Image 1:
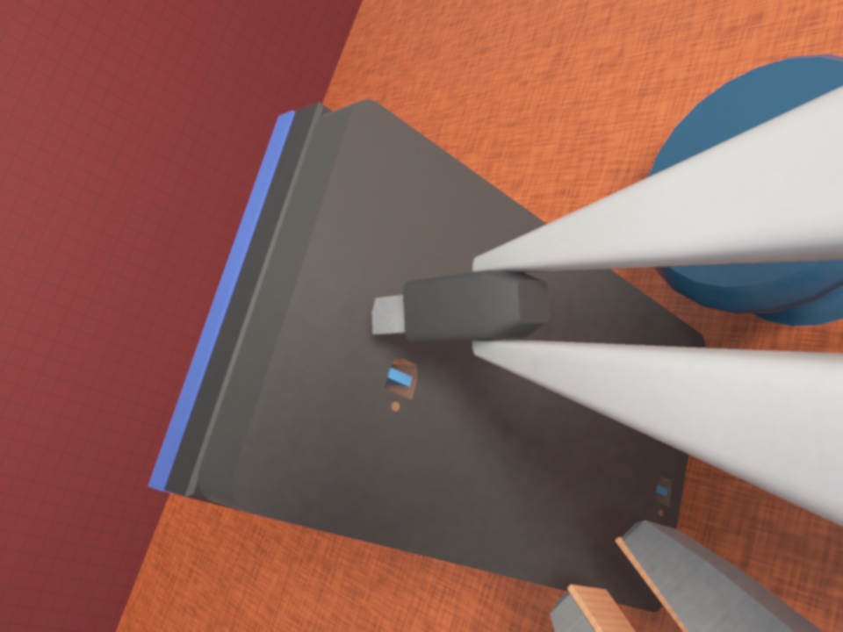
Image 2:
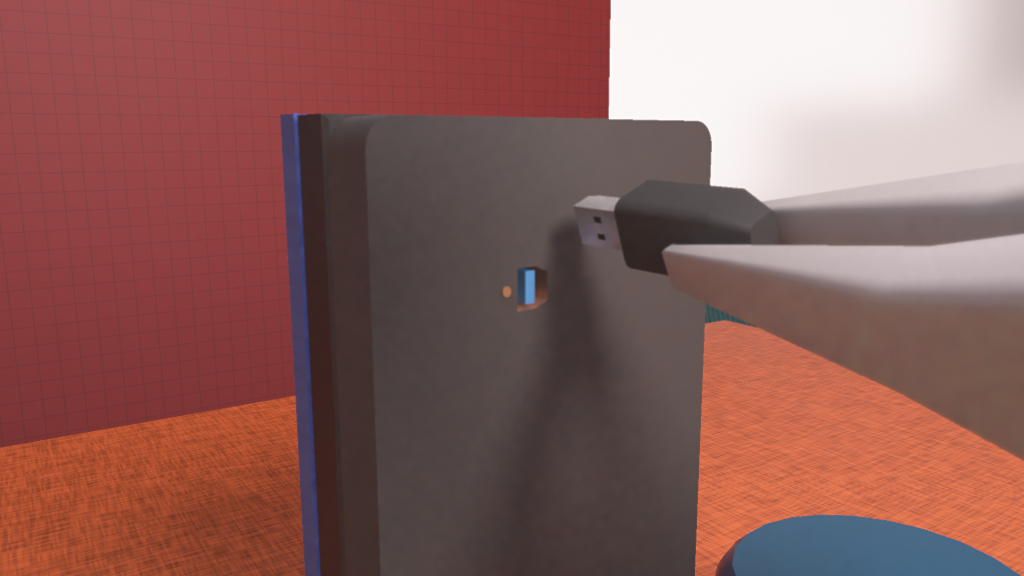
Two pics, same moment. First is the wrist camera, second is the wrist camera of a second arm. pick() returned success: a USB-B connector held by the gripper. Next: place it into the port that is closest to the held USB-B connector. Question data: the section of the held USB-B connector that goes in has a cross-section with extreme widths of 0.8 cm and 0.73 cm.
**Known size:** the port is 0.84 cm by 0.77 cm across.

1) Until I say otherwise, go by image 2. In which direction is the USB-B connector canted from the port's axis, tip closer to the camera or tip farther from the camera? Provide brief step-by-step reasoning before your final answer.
If it were straight, the USB-B connector would be seen about 44° from end-on
It's seen about 48° from end-on
Its back end leans 48 - 44 = 4° farther from the camera, so its tip points closer to the camera
Answer: Closer
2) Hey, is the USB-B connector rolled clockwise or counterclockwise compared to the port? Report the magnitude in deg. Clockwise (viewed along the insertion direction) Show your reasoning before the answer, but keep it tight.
Across its tip, its midline runs from (585, 197) to (593, 235)
Matched to the port, that would run from (590, 195) to (588, 237)
So it's rolled about 22° counterclockwise
Answer: Counterclockwise, 22°
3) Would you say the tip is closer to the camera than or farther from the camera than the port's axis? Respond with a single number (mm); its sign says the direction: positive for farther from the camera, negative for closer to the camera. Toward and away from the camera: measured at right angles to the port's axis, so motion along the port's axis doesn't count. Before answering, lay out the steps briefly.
Image 2: tip at (589, 216), port at (532, 287)
Image 1: tip at (386, 316), port at (402, 377)
Let g be the gap along the axis, d the offset away from image 2's camera, and s the offset downward in image 2
s ≈ -15.2 mm
In image 2 it looks 7.8 mm out along the axis: 0.66 g + 0.75 d + 0.06 s = 7.8
In image 1 it looks -12.3 mm across the axis (down is positive): -0.89 d + 0.46 s = -12.3
Solving: g = 6.4 mm, d = 6.0 mm
Answer: 6.0
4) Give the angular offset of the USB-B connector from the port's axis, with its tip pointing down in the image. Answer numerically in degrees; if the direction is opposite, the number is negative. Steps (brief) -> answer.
Tip at (589, 216)
30 mm back along its center line: (723, 236)
If it were straight, that would be at (717, 229)
The difference has a component of 5.2 px down in the image
At about 6.11 px/mm, that's 5.2 / 6.11 = 0.9 mm
Its back end leans asin(0.9 / 30) = 2° that way, so its tip points up in the image
Answer: -2
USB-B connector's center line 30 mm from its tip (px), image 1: (499, 305)
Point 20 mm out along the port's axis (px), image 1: (467, 380)
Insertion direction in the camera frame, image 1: [-0.67, 0.03, 0.74]
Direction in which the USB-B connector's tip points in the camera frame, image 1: [-0.71, 0.07, 0.70]
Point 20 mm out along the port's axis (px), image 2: (606, 303)
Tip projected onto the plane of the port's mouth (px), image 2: (567, 214)
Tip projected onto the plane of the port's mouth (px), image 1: (367, 316)
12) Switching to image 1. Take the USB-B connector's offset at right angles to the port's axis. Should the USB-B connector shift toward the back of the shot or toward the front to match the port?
Toward the back
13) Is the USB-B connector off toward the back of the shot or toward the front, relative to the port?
Toward the front
